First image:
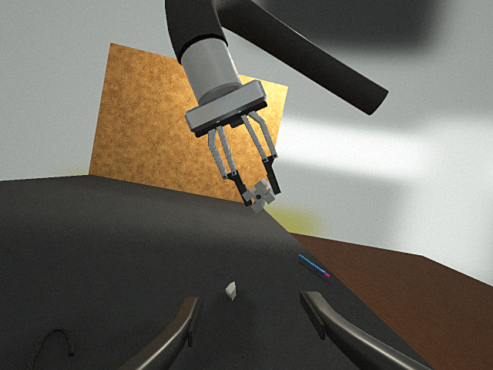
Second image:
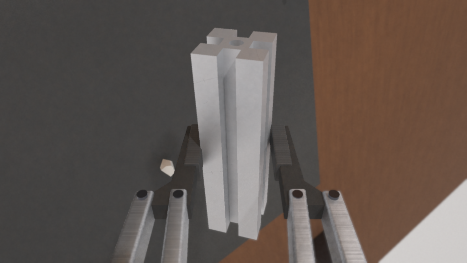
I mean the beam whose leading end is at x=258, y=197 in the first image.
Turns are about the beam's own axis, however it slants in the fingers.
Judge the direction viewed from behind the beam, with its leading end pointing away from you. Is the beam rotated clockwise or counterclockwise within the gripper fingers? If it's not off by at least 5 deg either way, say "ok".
clockwise
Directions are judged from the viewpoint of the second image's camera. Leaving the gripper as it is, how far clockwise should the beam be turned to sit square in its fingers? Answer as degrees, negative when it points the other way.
-16
